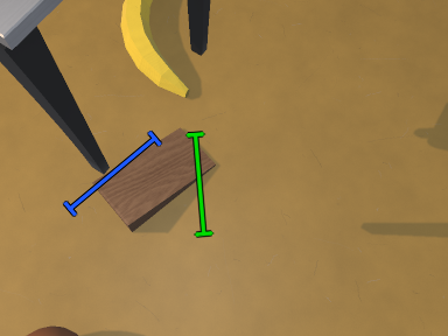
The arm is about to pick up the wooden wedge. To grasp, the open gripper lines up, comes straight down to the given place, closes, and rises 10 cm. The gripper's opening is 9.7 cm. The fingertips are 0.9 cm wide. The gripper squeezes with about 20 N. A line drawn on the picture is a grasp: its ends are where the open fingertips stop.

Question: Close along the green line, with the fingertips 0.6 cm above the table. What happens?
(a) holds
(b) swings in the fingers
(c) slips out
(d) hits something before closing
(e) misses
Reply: c
